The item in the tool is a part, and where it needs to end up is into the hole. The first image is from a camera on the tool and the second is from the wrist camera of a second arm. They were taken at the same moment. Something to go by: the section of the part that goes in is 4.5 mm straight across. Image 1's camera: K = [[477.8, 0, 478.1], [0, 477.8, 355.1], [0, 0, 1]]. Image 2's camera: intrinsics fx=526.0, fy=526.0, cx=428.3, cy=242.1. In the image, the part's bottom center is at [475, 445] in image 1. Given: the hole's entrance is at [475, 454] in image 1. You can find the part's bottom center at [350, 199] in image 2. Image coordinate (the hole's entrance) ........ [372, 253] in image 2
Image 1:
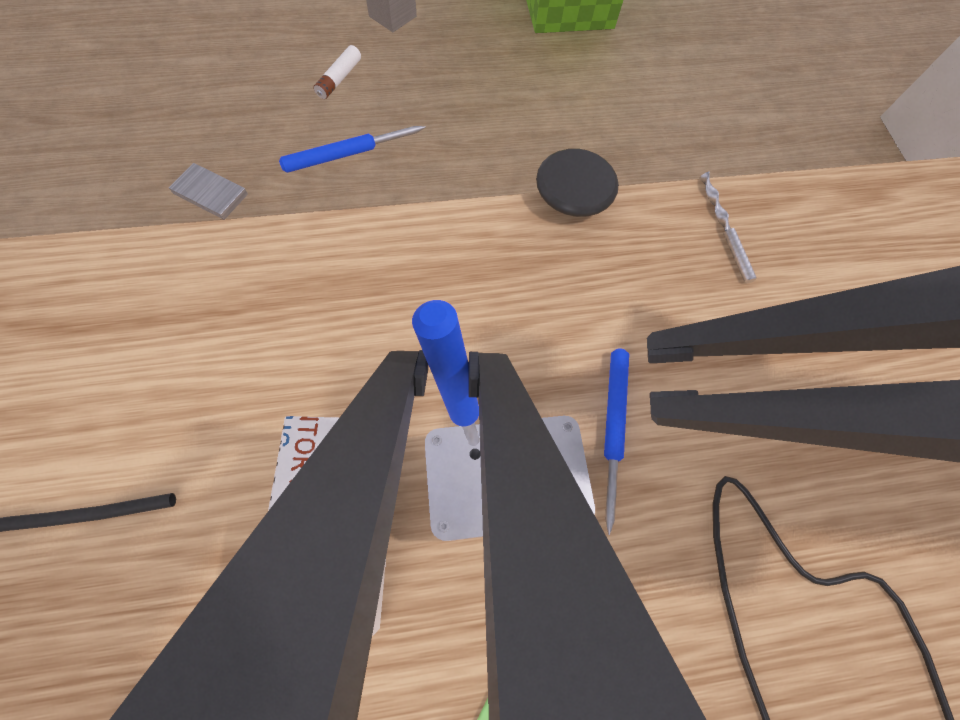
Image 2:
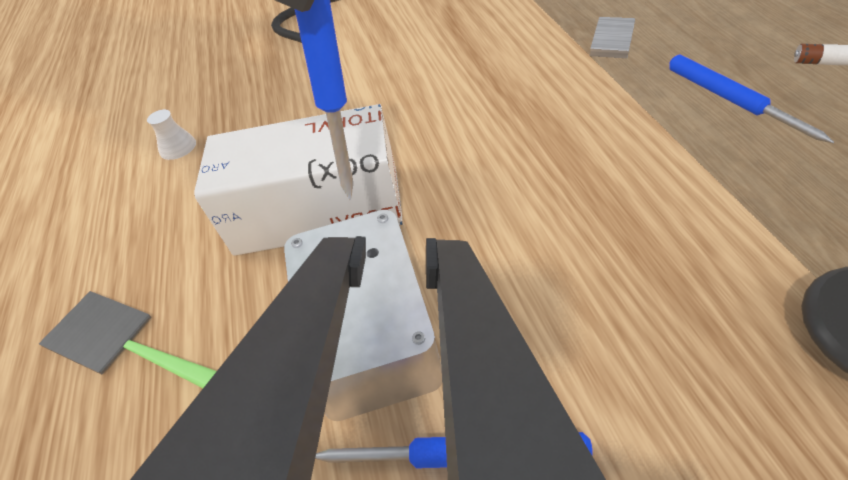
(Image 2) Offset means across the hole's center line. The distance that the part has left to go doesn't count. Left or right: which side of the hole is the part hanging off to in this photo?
left

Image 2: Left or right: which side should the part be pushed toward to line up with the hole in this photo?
right

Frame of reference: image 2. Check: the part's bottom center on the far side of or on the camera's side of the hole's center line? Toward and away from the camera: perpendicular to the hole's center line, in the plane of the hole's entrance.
Far side

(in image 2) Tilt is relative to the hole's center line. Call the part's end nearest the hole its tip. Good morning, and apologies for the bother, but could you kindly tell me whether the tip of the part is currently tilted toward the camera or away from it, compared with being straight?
Toward

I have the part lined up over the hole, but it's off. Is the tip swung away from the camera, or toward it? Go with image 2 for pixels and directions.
Toward the camera.
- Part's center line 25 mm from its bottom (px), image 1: [468, 424]
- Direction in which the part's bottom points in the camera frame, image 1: [0.09, 0.45, 0.89]
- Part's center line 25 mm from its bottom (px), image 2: [337, 137]
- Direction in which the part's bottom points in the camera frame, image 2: [0.06, 0.75, 0.66]
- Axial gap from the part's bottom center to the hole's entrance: 29 mm
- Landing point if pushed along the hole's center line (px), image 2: [367, 252]
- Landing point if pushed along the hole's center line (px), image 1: [472, 458]
